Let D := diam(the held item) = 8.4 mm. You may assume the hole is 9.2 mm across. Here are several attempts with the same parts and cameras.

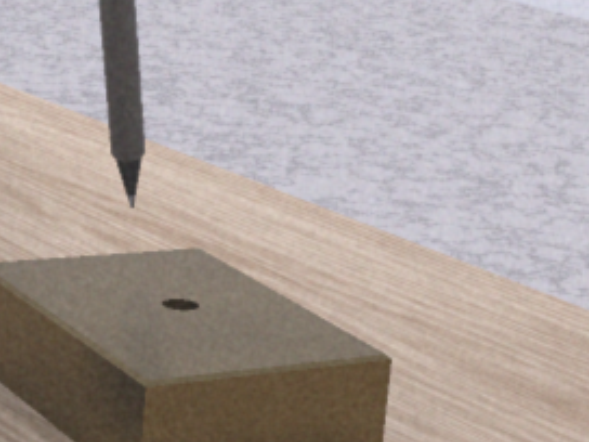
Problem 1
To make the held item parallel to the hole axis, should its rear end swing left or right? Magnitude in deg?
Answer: Right, 6.2 degrees

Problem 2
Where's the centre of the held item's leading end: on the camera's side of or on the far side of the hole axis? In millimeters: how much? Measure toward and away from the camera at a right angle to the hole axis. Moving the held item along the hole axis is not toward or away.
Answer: Far side, 22.7 mm

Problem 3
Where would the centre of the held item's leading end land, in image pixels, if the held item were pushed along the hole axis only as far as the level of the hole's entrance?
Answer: (127, 274)

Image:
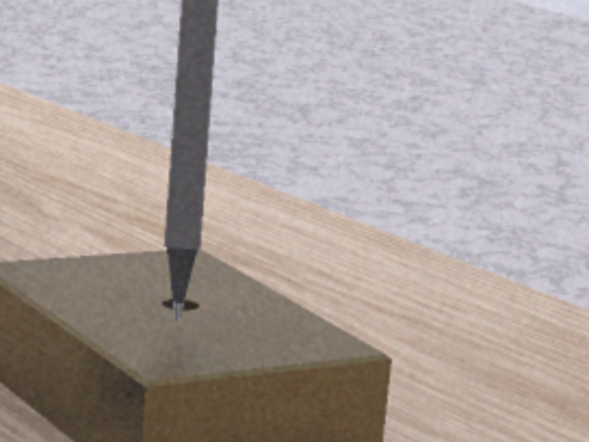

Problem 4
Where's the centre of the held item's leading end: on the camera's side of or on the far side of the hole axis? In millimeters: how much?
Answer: Camera's side, 21.7 mm

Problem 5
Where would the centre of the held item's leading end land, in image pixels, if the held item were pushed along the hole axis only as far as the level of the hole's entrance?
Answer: (176, 332)

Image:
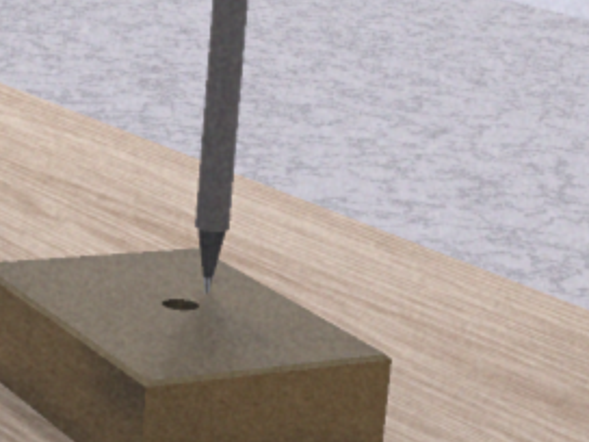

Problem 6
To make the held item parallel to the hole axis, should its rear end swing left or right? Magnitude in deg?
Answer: 0.0 degrees

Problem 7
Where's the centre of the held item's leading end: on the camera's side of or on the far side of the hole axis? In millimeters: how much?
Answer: Far side, 10.6 mm

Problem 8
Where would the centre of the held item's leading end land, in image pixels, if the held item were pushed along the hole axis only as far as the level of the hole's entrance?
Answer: (206, 294)

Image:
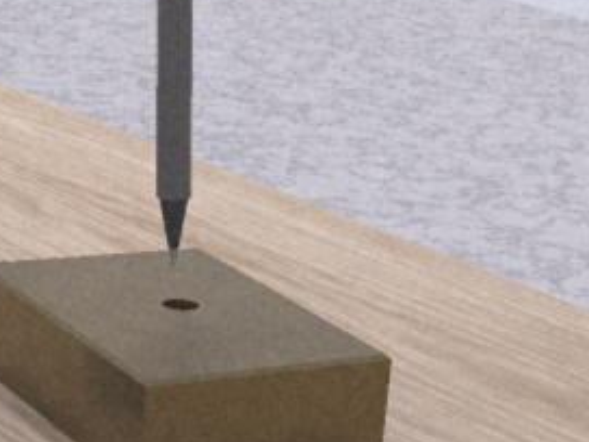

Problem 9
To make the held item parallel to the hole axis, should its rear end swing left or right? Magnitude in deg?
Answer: Right, 3.9 degrees

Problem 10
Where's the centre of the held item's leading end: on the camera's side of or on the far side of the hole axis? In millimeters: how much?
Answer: Far side, 2.8 mm

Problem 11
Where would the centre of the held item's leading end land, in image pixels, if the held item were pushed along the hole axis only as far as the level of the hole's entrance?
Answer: (170, 300)

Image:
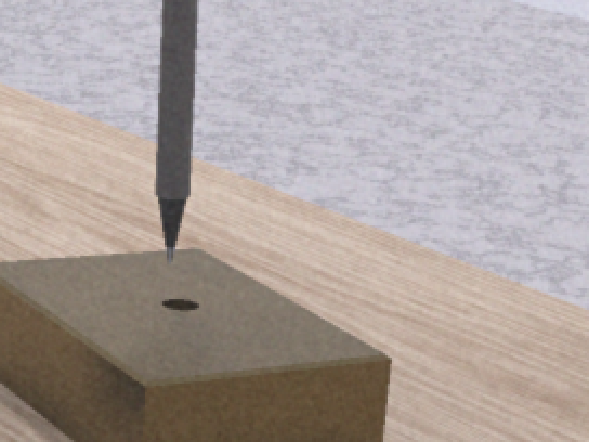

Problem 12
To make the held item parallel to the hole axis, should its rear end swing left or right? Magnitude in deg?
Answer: Right, 1.9 degrees

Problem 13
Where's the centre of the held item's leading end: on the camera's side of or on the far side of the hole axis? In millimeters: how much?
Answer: Far side, 4.2 mm

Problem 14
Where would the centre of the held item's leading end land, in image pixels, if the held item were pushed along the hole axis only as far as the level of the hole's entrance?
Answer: (167, 298)

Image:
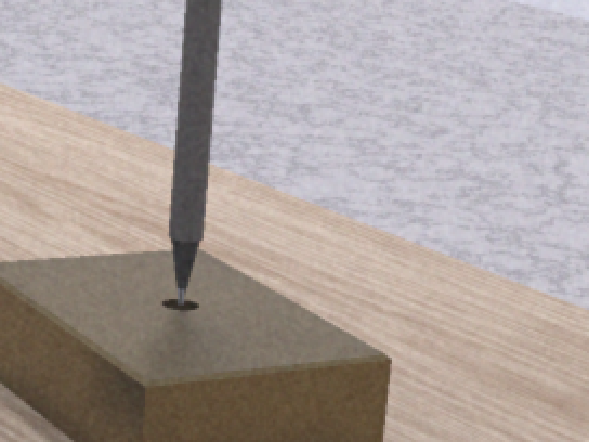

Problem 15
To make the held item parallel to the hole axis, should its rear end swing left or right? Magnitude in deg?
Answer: 0.0 degrees

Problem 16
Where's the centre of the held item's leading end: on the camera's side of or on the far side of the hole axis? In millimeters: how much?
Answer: 0.0 mm

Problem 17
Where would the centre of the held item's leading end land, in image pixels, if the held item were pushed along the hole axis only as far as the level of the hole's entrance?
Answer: (180, 304)

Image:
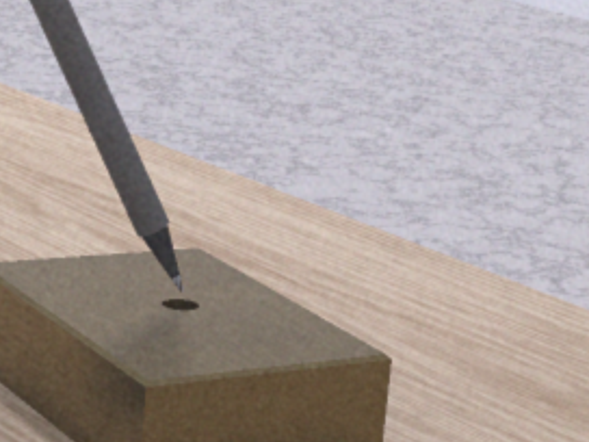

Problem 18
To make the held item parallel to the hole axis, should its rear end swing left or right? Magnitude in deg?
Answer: Right, 27.7 degrees

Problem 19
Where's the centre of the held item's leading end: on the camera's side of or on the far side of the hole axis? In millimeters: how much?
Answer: 0.0 mm

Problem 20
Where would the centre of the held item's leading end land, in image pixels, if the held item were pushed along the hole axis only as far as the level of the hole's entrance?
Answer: (181, 304)

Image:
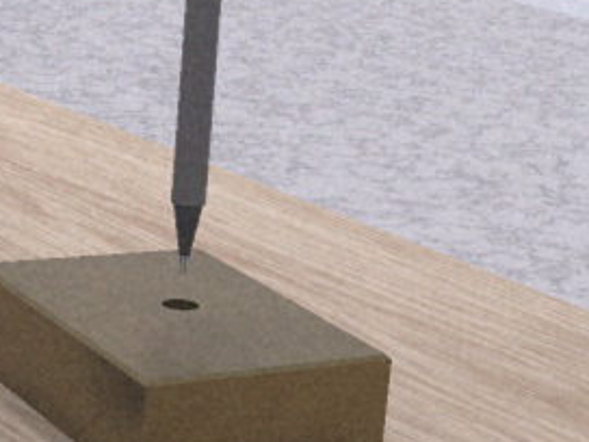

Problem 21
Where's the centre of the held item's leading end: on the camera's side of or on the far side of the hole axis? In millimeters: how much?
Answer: 0.0 mm

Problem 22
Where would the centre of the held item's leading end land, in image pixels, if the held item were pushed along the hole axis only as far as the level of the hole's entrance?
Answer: (180, 304)
